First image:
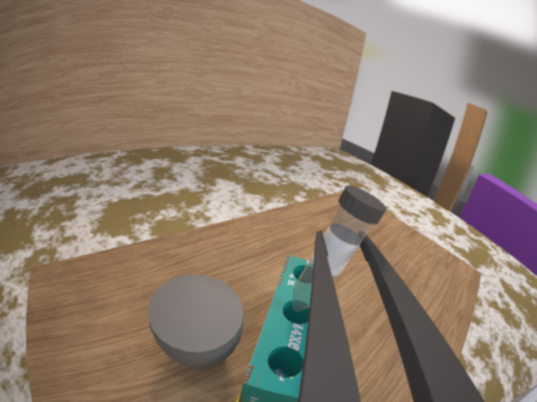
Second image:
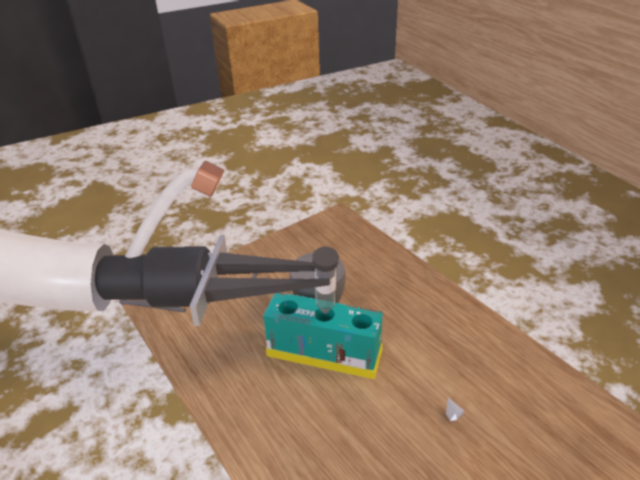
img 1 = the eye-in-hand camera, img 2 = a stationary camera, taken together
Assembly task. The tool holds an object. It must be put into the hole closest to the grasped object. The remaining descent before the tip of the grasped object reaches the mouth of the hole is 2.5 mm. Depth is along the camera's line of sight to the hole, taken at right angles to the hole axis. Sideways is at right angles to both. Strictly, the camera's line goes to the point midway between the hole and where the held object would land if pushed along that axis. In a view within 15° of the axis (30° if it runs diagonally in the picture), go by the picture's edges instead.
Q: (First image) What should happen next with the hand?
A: Swing the object's back end 9 degrees to the left and 6 degrees nearer to the camera, pivoting on its tip. Shift the object 1.8 mm to the right. Then guide it straight in.
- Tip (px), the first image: (296, 308)
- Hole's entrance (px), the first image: (297, 311)
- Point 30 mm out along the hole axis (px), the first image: (308, 285)
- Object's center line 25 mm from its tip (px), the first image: (311, 286)
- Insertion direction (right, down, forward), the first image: [-0.17, 0.87, 0.47]
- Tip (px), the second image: (325, 311)
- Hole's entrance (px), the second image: (324, 314)
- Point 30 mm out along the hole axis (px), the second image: (323, 294)
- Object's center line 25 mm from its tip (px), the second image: (325, 298)
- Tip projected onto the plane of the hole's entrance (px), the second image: (325, 313)
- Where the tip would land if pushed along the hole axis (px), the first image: (295, 310)
